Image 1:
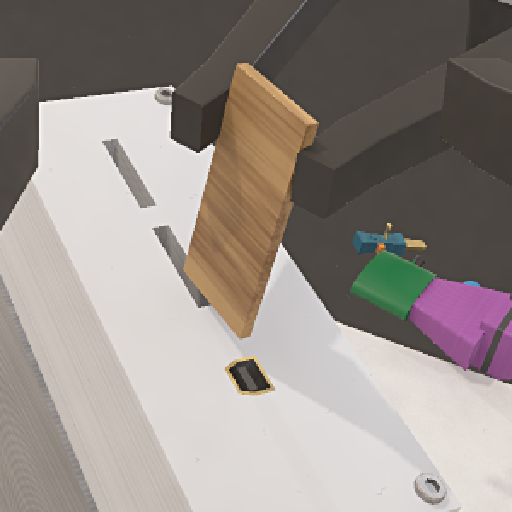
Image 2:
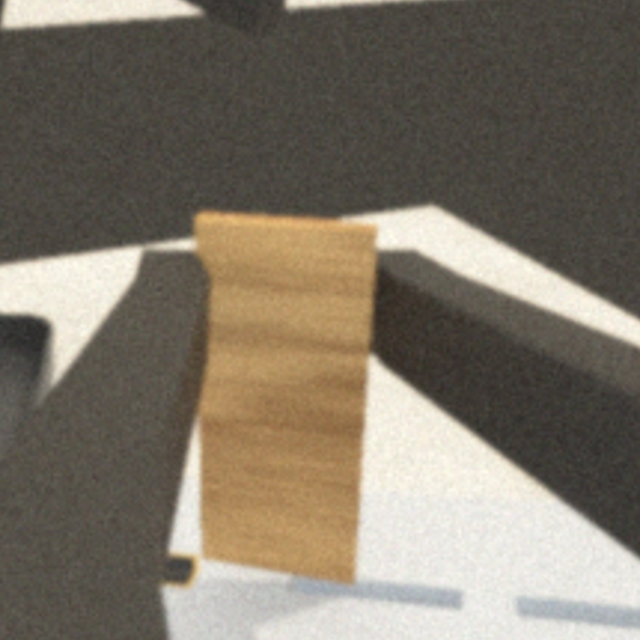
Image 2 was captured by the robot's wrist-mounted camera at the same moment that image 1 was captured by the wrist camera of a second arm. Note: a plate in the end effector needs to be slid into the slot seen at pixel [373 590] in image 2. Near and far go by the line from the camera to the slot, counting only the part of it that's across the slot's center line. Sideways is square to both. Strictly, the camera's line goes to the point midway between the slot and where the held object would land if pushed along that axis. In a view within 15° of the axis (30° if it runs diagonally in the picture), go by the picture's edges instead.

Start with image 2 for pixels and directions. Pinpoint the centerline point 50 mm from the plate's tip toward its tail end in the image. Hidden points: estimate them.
[282, 307]
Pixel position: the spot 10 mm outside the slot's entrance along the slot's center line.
[367, 540]
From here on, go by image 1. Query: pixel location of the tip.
[215, 302]
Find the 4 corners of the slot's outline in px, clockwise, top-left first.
[151, 227], [168, 224], [215, 304], [198, 308]
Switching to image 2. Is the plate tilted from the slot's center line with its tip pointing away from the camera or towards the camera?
away
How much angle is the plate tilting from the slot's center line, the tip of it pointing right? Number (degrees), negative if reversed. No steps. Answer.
-8
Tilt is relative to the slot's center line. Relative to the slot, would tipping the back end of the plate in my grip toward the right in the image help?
No
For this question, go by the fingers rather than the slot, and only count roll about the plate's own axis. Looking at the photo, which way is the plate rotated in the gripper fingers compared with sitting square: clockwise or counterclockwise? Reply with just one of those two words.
clockwise
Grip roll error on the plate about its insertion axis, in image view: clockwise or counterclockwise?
clockwise
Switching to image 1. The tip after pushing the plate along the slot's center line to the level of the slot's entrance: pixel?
[211, 310]
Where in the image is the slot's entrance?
[182, 264]
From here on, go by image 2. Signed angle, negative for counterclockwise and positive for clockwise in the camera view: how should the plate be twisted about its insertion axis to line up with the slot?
4°
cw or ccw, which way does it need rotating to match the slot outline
cw
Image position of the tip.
[277, 567]
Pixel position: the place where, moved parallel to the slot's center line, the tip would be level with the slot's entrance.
[279, 582]
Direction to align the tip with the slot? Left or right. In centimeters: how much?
right, 1.53 cm
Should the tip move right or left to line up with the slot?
right
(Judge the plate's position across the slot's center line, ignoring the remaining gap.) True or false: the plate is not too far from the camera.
False
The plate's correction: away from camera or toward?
Toward the camera.
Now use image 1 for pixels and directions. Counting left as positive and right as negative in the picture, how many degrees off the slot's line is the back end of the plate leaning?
5°
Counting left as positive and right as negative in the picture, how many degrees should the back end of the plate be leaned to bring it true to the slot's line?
-5°
